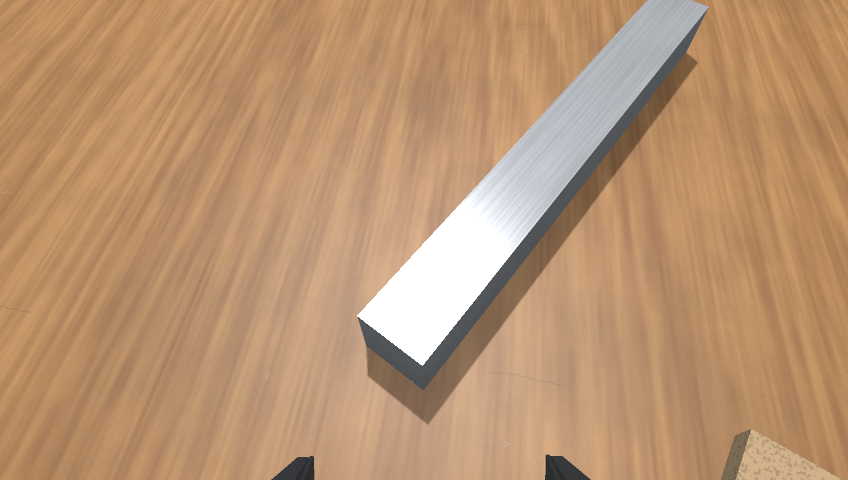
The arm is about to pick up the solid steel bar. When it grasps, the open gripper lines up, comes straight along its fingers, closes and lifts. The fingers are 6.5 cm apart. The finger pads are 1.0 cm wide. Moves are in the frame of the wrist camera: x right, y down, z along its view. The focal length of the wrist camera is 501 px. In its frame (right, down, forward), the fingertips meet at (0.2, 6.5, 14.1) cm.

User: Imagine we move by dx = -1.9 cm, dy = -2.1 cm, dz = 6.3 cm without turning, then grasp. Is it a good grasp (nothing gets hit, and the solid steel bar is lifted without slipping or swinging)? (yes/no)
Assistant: no
